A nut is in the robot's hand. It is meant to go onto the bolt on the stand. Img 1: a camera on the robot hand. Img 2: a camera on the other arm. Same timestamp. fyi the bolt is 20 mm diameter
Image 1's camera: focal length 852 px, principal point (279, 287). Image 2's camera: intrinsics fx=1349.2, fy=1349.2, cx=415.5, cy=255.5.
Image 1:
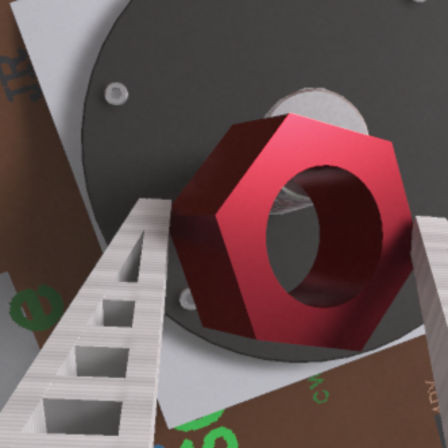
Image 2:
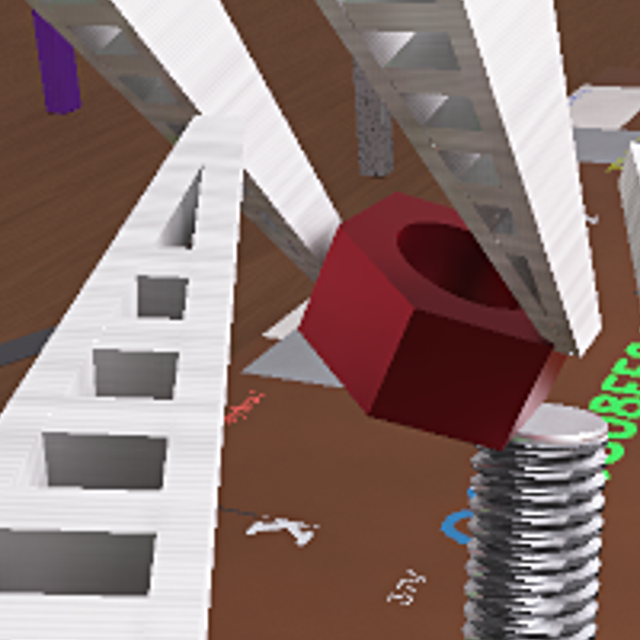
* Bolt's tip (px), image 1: (315, 144)
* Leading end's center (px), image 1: (266, 235)
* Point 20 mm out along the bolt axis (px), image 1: (334, 129)
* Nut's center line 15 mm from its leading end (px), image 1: (319, 236)
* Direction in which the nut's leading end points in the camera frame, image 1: [-0.53, -0.07, 0.85]
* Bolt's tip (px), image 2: (541, 418)
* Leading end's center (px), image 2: (424, 366)
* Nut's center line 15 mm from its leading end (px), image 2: (464, 276)
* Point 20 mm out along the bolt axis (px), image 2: (549, 280)
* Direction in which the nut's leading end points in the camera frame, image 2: [-0.35, 0.83, 0.43]
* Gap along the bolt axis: 8 mm
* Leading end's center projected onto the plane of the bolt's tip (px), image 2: (421, 423)
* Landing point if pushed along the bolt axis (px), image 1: (262, 235)
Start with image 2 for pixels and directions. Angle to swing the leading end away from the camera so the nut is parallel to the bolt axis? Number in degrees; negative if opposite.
-17.7
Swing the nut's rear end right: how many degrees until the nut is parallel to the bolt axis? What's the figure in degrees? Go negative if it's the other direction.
-19.5
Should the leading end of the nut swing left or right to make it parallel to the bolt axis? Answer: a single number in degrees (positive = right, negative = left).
+19.5
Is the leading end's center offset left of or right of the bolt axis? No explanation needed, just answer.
Left
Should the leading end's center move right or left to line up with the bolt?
Right
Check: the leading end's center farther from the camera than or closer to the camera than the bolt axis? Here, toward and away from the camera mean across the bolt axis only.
Closer
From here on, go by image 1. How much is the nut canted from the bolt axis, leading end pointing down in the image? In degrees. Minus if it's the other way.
-1.1
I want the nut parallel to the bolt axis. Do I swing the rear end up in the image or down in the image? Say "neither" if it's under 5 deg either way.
neither
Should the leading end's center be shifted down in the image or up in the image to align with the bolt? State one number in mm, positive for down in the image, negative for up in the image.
-16
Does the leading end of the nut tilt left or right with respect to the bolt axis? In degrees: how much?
Left, 26.1 deg
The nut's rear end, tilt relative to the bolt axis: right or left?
Right
